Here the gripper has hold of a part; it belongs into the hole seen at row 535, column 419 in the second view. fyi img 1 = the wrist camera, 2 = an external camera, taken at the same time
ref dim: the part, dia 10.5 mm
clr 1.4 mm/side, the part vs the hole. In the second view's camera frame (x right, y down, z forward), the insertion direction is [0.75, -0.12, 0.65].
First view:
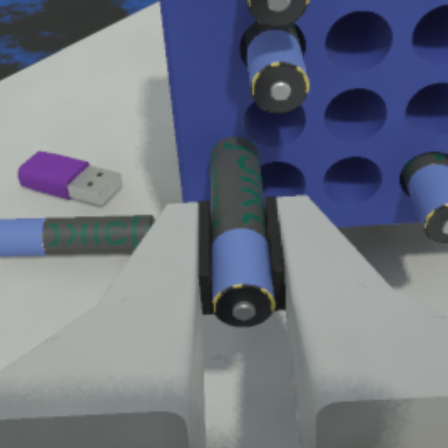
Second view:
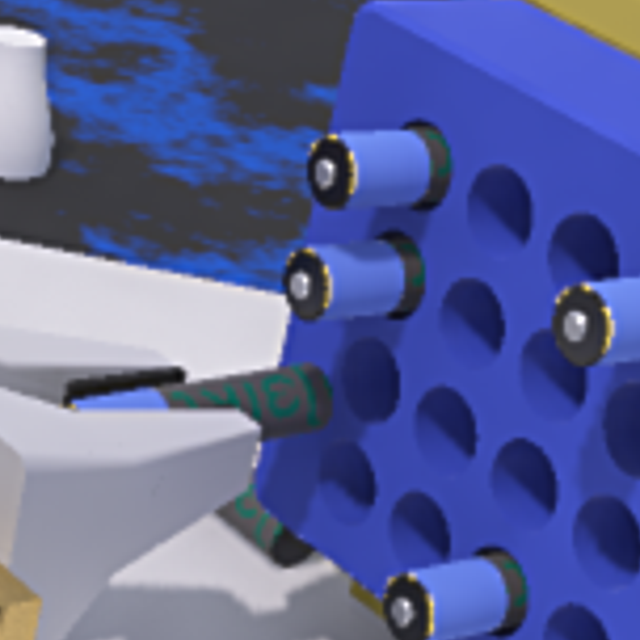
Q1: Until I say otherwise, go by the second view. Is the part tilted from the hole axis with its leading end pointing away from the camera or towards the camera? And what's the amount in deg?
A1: Towards, 1°
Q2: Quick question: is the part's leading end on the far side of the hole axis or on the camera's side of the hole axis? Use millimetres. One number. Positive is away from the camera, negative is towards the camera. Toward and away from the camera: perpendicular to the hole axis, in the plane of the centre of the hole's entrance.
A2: +16.1
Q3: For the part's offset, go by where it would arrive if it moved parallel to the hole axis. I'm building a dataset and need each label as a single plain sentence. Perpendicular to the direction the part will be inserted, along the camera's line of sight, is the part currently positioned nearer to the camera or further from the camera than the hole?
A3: It is positioned further from the camera.
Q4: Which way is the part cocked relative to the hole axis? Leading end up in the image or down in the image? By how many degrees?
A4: Up, 1°
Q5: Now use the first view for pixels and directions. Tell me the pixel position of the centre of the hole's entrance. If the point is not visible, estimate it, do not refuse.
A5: (352, 181)
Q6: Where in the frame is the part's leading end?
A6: (234, 155)
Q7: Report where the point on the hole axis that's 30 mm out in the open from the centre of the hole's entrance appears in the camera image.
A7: (378, 272)
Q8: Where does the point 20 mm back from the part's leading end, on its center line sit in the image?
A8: (237, 215)
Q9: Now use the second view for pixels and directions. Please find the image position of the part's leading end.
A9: (312, 396)
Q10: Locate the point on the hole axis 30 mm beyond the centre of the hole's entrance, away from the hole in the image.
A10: (259, 566)
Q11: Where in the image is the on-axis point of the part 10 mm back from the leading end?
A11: (260, 406)
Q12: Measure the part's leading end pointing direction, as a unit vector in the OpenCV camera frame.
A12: [0.76, -0.15, 0.63]
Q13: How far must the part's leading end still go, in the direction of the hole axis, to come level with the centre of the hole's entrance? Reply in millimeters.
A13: 2.2 mm
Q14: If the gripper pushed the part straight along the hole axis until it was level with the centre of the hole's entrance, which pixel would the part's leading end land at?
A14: (324, 395)
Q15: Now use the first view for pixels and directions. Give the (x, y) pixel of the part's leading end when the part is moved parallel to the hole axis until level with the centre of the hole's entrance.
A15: (233, 150)
